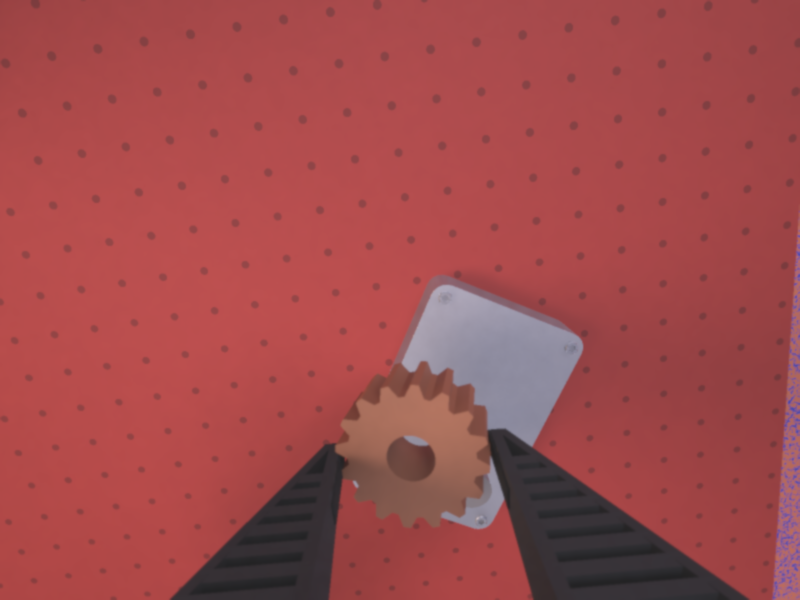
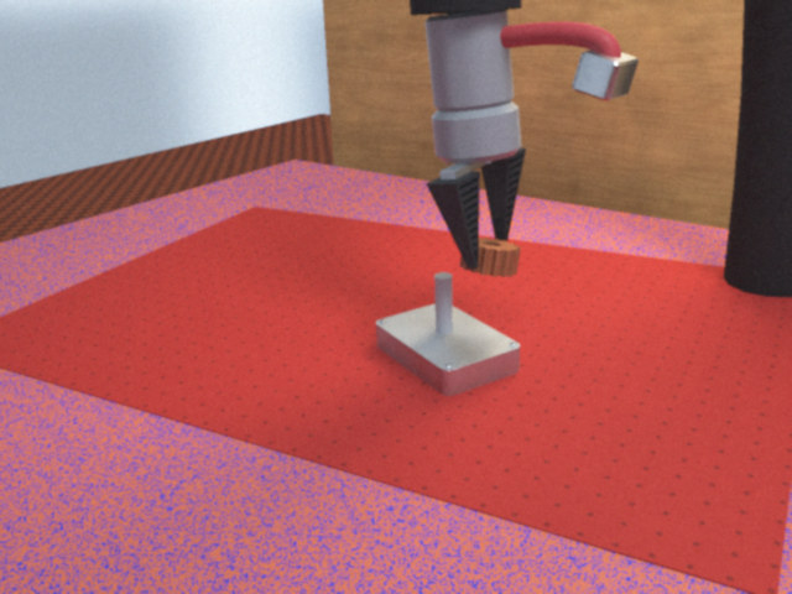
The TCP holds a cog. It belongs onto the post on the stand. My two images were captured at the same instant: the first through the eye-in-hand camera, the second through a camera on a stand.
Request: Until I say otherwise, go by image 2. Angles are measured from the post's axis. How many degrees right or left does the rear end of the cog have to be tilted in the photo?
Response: 8° left.

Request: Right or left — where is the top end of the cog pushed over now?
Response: It is pushed over to the right.

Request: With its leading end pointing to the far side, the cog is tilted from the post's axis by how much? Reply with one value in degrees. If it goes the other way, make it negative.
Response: -8

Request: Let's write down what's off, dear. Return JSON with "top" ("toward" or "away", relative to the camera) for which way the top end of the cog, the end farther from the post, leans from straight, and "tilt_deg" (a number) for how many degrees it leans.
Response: {"top": "away", "tilt_deg": 8}
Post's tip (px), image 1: (472, 491)
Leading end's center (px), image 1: (420, 425)
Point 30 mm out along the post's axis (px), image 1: (491, 565)
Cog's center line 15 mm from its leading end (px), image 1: (413, 451)
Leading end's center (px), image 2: (487, 269)
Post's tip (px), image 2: (443, 275)
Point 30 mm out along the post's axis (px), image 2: (442, 236)
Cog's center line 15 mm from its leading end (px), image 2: (491, 249)
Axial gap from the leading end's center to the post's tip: 4.3 mm
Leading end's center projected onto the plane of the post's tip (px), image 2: (487, 274)
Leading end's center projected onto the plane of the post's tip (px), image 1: (419, 418)
